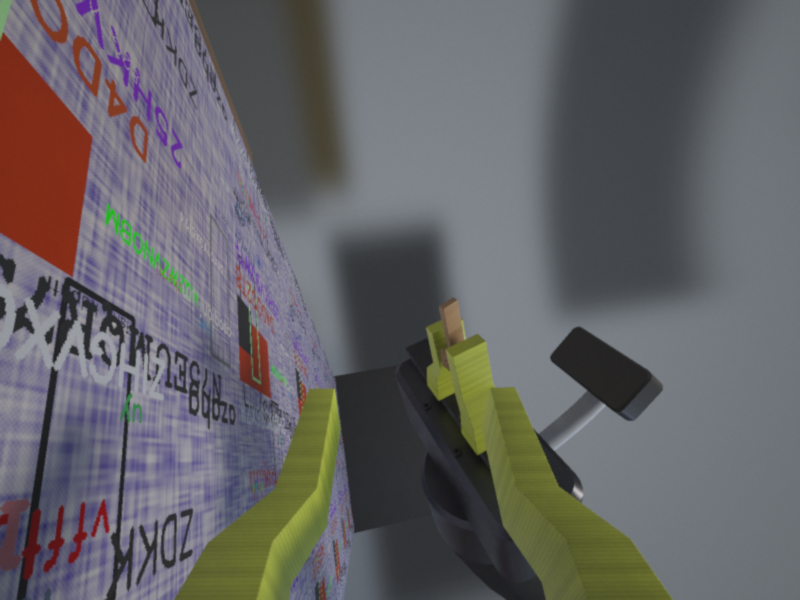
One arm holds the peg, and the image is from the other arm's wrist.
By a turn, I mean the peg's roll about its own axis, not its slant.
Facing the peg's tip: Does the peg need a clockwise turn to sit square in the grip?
Yes

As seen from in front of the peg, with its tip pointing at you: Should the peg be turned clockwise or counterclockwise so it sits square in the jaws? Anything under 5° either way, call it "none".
Clockwise

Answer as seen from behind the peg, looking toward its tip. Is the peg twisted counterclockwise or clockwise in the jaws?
Clockwise
